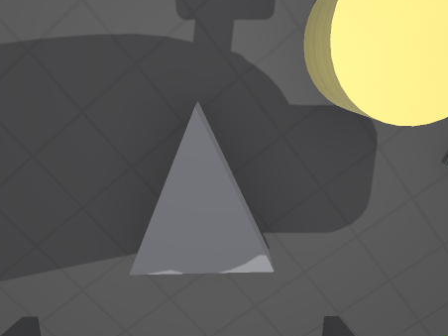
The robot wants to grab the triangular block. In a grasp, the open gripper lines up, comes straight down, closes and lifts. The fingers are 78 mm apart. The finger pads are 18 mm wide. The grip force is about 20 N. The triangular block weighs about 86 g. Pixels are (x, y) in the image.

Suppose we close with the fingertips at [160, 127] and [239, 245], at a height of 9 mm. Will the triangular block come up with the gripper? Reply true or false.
false
